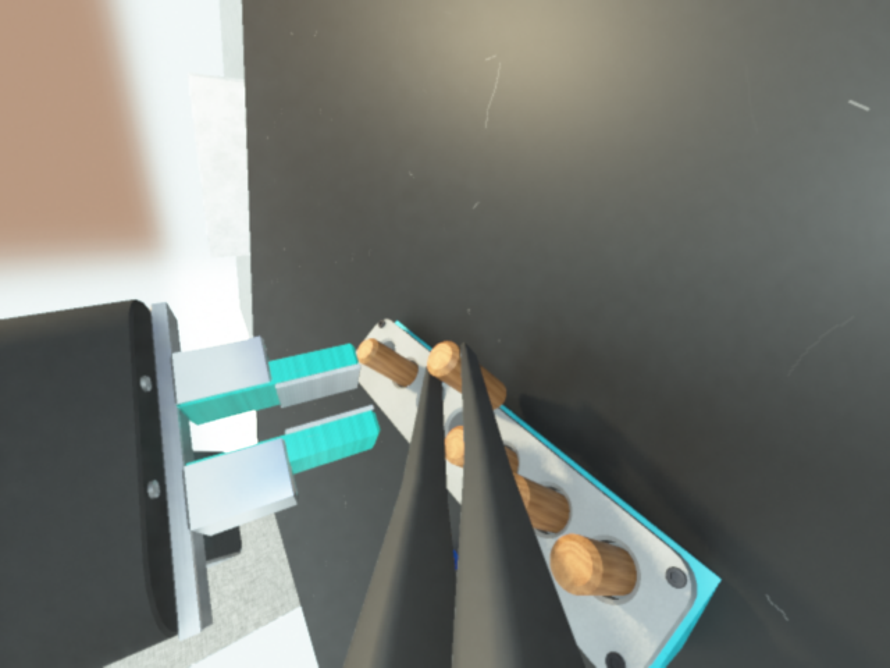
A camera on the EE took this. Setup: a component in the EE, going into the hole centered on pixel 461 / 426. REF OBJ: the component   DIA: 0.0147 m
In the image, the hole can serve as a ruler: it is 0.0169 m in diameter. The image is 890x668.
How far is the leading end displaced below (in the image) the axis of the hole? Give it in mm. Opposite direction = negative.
-19.7

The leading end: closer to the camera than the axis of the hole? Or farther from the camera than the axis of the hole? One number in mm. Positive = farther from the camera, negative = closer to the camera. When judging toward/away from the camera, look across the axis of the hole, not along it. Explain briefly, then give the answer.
Leading end at [493, 396], hole at [461, 426]
Gap along the axis ≈ 3.4 mm
Pushed straight in, it lands at [497, 398]
Its miss has a component of 17.7 px closer to the camera
Scale that way ≈ 1.76 px/mm
Offset = 17.7 / 1.76 = 10.1 mm
So: -10.1
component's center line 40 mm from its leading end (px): [446, 361]
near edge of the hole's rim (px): [473, 435]
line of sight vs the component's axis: 34 deg
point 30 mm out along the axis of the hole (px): [422, 406]
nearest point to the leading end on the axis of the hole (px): [457, 424]
